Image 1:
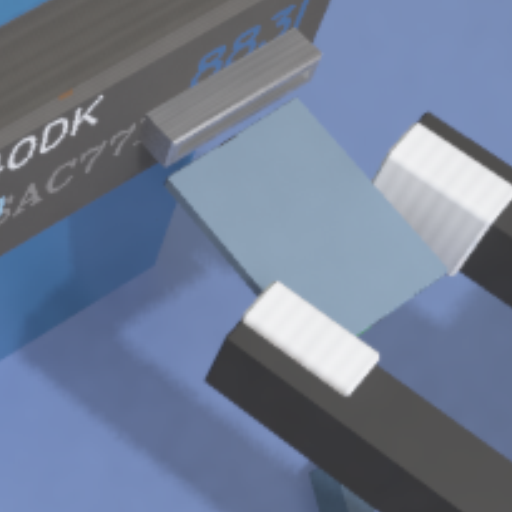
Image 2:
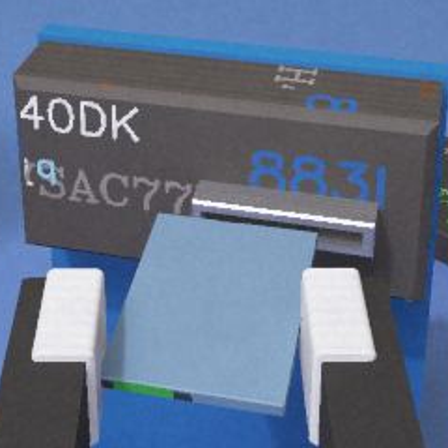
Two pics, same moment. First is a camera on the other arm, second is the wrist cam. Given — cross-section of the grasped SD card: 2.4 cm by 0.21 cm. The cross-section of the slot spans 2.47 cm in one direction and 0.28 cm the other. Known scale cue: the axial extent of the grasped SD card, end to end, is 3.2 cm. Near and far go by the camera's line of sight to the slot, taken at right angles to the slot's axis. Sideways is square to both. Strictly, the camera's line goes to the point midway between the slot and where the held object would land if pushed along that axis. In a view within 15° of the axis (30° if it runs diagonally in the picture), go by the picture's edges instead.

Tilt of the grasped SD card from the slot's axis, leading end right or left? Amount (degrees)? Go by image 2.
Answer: left, 3°
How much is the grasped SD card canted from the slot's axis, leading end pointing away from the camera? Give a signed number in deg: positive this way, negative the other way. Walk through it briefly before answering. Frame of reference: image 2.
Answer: If it were straight, the grasped SD card would be seen about 36° from end-on
It's seen about 43° from end-on
Its rear end leans 43 - 36 = 7° farther from the camera, so its leading end points closer to the camera
So: -7
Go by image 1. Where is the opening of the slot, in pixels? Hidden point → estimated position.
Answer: (245, 111)
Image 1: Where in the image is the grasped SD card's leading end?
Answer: (230, 139)
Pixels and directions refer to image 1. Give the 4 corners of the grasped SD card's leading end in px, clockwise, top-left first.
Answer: (167, 177), (296, 96), (290, 103), (162, 184)
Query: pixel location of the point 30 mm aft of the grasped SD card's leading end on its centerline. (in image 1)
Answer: (373, 306)
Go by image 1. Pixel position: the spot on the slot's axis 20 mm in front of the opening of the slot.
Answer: (341, 210)
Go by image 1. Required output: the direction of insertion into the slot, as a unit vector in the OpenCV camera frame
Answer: [-0.57, -0.73, 0.37]
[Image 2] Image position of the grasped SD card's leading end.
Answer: (236, 227)
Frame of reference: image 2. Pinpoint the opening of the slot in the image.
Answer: (280, 229)
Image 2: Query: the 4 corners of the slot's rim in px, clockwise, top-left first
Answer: (201, 211), (363, 233), (362, 249), (201, 226)
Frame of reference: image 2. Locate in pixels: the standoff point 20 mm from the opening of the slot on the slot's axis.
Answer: (255, 313)
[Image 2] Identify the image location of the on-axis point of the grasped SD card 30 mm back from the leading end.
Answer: (192, 384)
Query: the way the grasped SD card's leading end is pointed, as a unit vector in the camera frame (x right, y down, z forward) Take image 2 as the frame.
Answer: [0.23, -0.49, 0.84]
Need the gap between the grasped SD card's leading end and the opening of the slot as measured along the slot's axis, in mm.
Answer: 3.2 mm
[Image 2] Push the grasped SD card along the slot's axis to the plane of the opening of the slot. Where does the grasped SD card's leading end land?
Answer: (241, 215)
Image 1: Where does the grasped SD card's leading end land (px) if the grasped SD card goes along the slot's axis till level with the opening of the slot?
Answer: (215, 124)
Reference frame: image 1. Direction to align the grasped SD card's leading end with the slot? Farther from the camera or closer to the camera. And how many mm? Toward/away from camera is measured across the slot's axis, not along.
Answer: farther, 4.7 mm
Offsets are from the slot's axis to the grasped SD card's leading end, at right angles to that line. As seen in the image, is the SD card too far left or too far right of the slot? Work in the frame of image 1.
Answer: Too far left
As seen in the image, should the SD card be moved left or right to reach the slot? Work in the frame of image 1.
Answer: Right
